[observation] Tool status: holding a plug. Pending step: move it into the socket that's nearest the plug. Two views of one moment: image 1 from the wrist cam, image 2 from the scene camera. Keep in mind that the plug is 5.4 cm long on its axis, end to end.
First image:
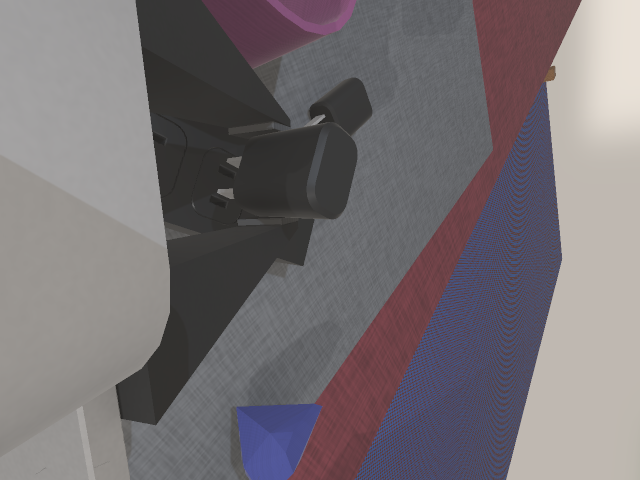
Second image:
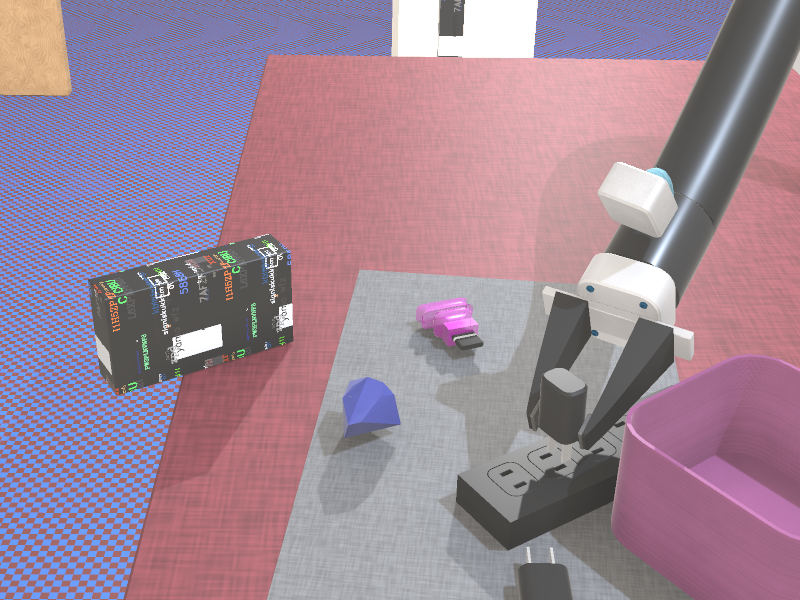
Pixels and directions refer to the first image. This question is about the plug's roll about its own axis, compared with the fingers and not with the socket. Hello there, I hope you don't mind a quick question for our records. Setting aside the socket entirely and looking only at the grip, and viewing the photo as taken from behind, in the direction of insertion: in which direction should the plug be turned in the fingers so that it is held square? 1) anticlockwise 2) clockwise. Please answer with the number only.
1
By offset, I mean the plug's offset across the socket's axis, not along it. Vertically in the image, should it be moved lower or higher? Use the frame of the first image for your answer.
Lower
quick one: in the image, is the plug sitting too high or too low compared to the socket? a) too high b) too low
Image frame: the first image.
a
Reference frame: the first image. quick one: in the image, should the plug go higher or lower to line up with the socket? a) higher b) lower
b
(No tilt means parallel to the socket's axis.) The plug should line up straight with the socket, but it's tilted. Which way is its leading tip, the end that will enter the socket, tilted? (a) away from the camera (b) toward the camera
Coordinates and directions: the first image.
b
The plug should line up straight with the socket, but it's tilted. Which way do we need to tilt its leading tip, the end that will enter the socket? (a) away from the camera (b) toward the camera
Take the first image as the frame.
a
